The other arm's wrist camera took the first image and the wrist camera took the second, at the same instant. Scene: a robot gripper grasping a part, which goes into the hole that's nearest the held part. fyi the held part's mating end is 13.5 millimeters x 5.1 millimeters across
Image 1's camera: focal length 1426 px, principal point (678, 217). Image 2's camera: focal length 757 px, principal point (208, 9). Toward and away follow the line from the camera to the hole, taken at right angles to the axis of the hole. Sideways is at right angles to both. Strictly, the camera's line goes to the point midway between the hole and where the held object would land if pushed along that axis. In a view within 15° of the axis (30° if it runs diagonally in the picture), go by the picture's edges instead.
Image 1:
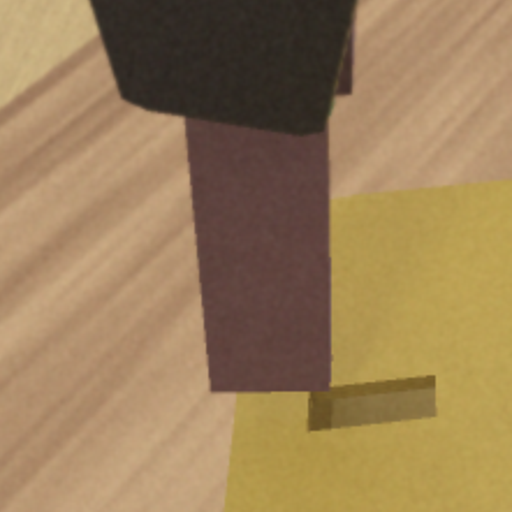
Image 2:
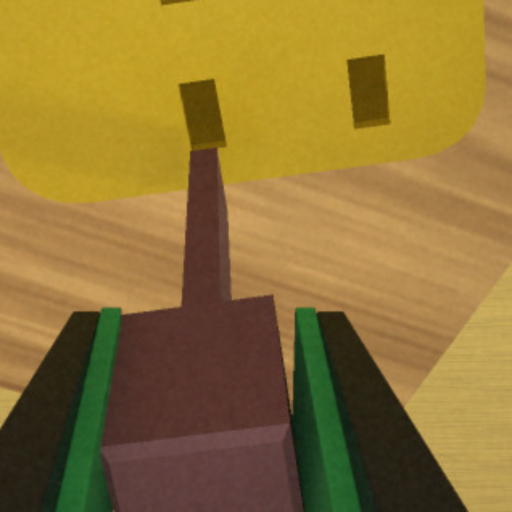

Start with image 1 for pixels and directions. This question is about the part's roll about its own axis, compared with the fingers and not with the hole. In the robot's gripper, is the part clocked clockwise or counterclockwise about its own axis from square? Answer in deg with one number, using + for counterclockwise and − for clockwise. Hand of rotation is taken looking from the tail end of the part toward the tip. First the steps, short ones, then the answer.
Across its tip, its midline runs from (220, 380) to (323, 380)
Square in the fingers, that would run from (222, 375) to (322, 386)
So it's rolled about 9° counterclockwise
Answer: 9

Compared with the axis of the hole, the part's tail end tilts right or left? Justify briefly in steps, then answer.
Tip at (272, 380)
30 mm back along its center line: (262, 188)
If it were straight, that would be at (217, 185)
The difference has a component of 42.9 px right
At about 9.98 px/mm, that's 42.9 / 9.98 = 4.3 mm
Its tail end leans asin(4.3 / 30) = 8° that way, so its tip points left
Answer: right

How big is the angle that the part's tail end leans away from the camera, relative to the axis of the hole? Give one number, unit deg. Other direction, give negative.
-3

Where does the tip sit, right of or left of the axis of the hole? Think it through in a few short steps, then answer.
Tip at (272, 380), hole at (372, 402)
Gap along the axis ≈ 5.1 mm
Pushed straight in, it lands at (280, 409)
Its miss has a component of 90.4 px left
Scale that way ≈ 8.58 px/mm
Offset = 90.4 / 8.58 = 10.5 mm
Answer: left
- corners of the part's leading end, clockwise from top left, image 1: (222, 370), (324, 370), (322, 391), (219, 391)
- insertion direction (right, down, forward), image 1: [0.00, 0.75, 0.66]
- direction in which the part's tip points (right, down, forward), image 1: [-0.15, 0.74, 0.65]
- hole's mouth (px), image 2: (202, 116)
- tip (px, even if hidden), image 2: (209, 179)
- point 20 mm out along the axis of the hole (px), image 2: (201, 180)
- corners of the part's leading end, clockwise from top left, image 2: (195, 152), (213, 150), (222, 205), (205, 208)
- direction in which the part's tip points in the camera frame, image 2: [0.00, -0.26, 0.97]
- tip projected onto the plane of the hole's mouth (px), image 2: (209, 163)
